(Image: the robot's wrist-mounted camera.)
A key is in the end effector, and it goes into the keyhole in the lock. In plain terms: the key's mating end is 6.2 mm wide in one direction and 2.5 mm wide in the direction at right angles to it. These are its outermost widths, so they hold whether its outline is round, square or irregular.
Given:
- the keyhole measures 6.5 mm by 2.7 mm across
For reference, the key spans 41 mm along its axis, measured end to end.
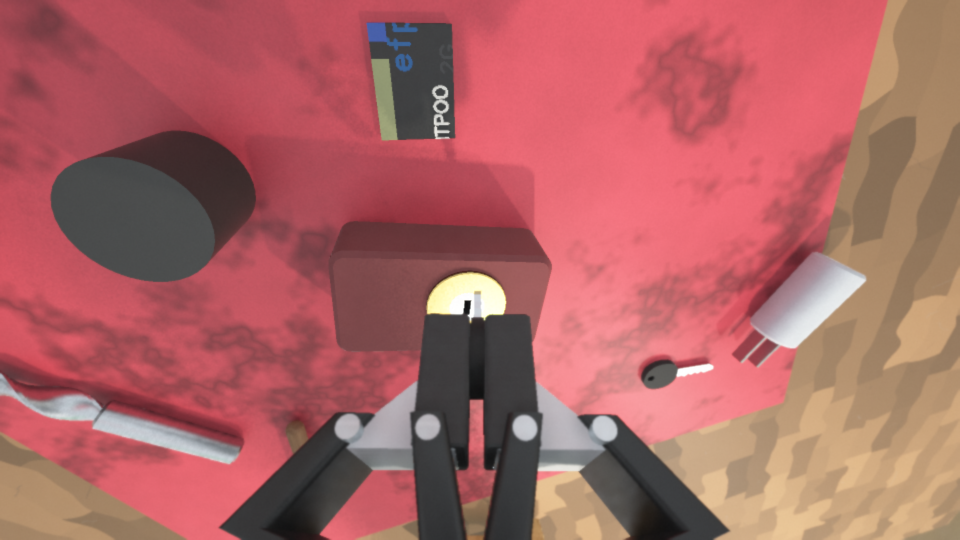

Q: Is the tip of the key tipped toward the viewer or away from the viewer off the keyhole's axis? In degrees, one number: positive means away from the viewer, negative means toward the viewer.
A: +5.1
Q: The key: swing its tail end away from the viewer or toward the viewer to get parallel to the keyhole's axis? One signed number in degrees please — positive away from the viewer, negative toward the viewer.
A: +5.1
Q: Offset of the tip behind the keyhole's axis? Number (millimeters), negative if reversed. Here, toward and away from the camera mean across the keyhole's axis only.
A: -9.6
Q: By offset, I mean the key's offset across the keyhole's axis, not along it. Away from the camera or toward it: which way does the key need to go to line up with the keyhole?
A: away
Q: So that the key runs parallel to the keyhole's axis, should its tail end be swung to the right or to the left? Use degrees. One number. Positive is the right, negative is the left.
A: +7.9
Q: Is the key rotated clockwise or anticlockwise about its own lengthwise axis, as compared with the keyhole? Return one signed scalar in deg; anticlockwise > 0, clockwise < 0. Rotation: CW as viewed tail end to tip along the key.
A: +5.6
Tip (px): [477, 292]
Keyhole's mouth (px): [467, 307]
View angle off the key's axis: 31.4°
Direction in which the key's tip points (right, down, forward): [0.00, -0.47, 0.88]
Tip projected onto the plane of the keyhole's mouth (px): [475, 282]
